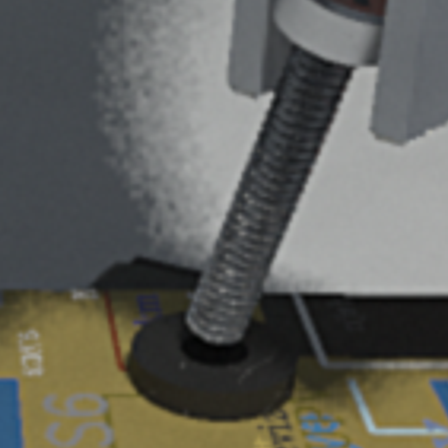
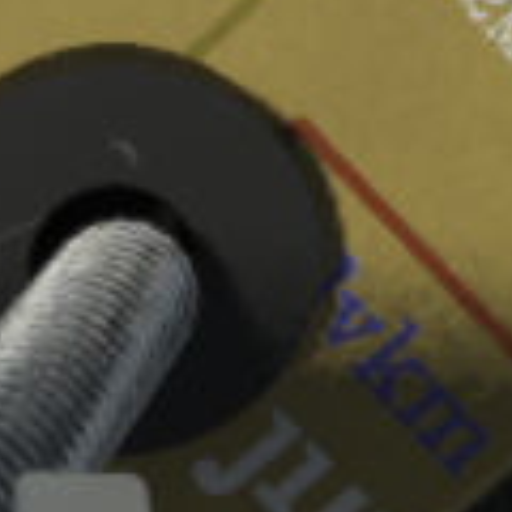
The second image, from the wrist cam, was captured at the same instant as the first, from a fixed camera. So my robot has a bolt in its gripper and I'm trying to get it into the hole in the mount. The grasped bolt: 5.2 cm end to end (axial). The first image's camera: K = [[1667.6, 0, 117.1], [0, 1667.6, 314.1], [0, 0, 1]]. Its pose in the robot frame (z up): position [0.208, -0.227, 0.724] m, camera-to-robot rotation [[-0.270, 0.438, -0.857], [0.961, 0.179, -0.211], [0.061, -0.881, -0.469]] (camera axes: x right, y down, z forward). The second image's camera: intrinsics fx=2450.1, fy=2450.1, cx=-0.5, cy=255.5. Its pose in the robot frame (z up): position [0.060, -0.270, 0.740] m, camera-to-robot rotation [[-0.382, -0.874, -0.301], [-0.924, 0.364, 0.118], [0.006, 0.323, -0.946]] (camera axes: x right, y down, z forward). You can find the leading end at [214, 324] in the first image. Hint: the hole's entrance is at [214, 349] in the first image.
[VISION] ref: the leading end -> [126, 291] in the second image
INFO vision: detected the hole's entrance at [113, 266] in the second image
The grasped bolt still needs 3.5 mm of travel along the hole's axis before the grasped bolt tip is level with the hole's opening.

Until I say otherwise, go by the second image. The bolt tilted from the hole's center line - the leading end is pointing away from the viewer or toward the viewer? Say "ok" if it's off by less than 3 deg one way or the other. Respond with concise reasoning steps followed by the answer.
Leading end at [126, 291]
20 mm back along its center line: [22, 427]
If it were straight, that would be at [151, 444]
The difference has a component of 29.5 px toward the viewer
At about 20.88 px/mm, that's 29.5 / 20.88 = 1.4 mm
Its rear end leans asin(1.4 / 20) = 4° that way, so its leading end points away from the viewer
Answer: away
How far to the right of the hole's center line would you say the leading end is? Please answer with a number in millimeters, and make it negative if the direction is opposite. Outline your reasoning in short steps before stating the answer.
Leading end at [126, 291], hole at [113, 266]
Gap along the axis ≈ 3.5 mm
Pushed straight in, it lands at [122, 269]
Its miss has a component of 8.6 px to the right
Scale that way ≈ 18.85 px/mm
Offset = 8.6 / 18.85 = 0.5 mm
Answer: 0.5
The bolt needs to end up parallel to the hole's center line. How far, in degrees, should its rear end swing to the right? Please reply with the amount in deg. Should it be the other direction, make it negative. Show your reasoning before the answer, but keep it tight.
Leading end at [126, 291]
20 mm back along its center line: [22, 427]
If it were straight, that would be at [151, 444]
The difference has a component of 124.6 px to the left
At about 22.63 px/mm, that's 124.6 / 22.63 = 5.5 mm
Its rear end leans asin(5.5 / 20) = 16° that way, so its leading end points to the right
Answer: 16
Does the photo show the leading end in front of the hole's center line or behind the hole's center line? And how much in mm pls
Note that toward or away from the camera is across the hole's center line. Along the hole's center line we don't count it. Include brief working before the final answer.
The second image: leading end at [126, 291], hole at [113, 266]
The first image: leading end at [214, 324], hole at [214, 349]
Let g be the gap along the axis, d the offset away from the second image's camera, and s the offset to the right in the second image
s ≈ 0.5 mm
In the second image it looks 1.4 mm out along the axis: 0.33 g + 0.94 d = 1.4
In the first image it looks 3.2 mm out along the axis: 0.88 g + 0.44 d + 0.19 s = 3.2
Solving: g = 3.4 mm, d = 0.3 mm
Answer: 0.3 mm behind
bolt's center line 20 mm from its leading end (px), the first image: [263, 205]
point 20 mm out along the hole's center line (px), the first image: [228, 211]
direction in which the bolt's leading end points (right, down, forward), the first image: [-0.27, 0.74, 0.62]
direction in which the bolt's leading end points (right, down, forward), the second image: [0.28, -0.29, 0.92]
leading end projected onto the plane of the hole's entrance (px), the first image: [212, 348]
